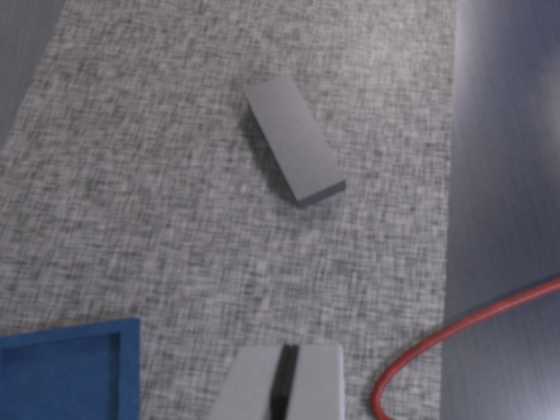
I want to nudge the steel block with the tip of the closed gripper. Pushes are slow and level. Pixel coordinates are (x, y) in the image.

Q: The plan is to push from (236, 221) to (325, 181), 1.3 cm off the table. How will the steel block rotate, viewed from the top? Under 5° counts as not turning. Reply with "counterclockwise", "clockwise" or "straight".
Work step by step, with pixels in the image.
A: In the image, it goes mostly right.
The center of mass is at (294, 139).
The push's line passes below the center of mass.
Pushing right, below the center of mass, turns it counterclockwise.
Answer: counterclockwise
